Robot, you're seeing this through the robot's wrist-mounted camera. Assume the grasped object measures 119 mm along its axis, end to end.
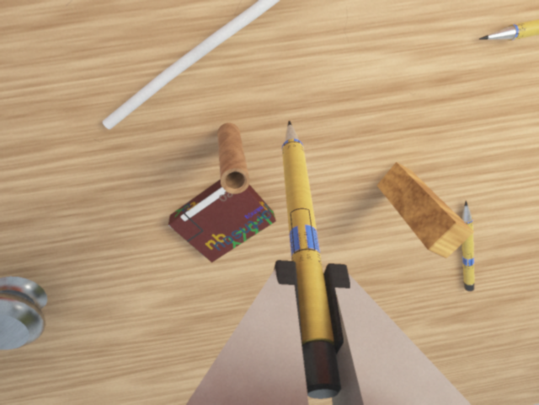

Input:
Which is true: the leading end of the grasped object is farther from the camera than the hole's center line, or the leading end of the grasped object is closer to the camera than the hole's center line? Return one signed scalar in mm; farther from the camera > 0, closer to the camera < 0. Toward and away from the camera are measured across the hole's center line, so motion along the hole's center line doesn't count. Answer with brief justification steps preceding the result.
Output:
Leading end at (289, 121), hole at (235, 181)
Gap along the axis ≈ 6.2 mm
Pushed straight in, it lands at (286, 116)
Its miss has a component of 46.5 px closer to the camera
Scale that way ≈ 1.77 px/mm
Offset = 46.5 / 1.77 = 26.3 mm
Answer: -26.3

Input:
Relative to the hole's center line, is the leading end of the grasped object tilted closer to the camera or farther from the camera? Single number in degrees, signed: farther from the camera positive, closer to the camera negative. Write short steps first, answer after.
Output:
Leading end at (289, 121)
50 mm back along its center line: (298, 195)
If it were straight, that would be at (316, 170)
The difference has a component of 20.4 px farther from the camera
At about 2.28 px/mm, that's 20.4 / 2.28 = 8.9 mm
Its rear end leans asin(8.9 / 50) = 10° that way, so its leading end points closer to the camera
Answer: -10

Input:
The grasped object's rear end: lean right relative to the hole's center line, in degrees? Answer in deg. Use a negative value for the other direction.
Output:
-10

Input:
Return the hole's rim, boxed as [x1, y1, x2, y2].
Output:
[225, 172, 245, 189]

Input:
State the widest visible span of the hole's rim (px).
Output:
20 px

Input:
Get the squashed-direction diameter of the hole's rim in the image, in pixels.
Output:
17 px

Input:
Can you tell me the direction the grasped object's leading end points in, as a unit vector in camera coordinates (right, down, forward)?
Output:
[-0.01, -0.72, 0.70]

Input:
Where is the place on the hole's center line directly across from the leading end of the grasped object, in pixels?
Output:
(236, 187)
